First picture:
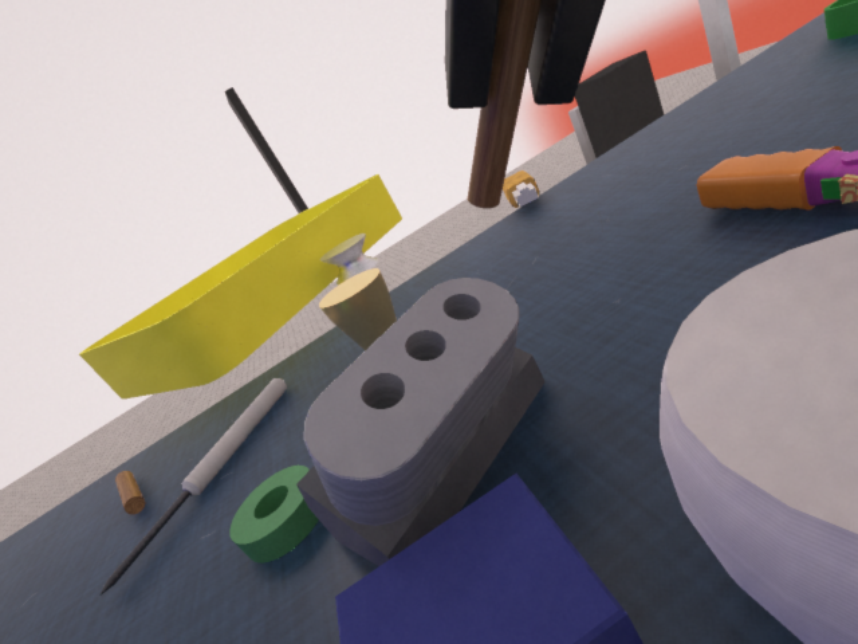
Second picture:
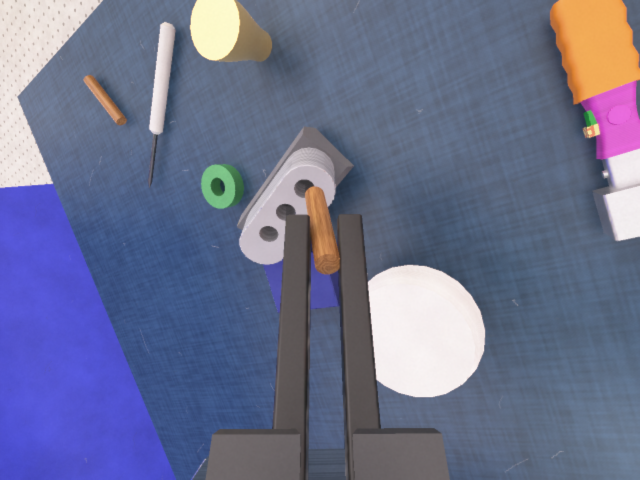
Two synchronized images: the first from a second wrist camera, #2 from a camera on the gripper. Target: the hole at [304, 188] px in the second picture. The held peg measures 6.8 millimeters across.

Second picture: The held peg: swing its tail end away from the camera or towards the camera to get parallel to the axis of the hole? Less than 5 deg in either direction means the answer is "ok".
ok
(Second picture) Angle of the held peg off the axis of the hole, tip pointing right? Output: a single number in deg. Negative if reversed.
-6
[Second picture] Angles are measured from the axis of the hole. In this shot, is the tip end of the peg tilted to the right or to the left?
It's tilted to the left.
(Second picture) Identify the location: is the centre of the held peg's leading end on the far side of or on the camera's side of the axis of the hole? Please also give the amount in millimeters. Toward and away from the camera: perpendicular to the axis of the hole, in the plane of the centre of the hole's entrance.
camera's side, 8.9 mm
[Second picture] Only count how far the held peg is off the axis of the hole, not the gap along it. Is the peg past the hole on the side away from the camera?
No
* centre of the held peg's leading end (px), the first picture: (483,199)
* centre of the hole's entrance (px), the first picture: (461,306)
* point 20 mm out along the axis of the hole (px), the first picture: (463,232)
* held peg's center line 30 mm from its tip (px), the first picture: (513,32)
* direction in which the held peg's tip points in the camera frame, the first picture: [-0.07, 0.70, 0.71]
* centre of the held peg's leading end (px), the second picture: (314,195)
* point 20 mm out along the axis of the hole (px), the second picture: (302,213)
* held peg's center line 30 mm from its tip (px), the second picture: (324,246)
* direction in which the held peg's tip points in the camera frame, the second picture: [-0.10, -0.57, 0.81]
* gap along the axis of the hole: 22.0 mm
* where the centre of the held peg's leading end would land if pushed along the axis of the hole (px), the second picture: (315,169)
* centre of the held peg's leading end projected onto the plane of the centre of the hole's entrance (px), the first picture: (479,281)
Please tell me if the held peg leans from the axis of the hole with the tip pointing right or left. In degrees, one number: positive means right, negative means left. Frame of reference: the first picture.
-6
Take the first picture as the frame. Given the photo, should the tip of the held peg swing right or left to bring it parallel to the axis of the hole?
right
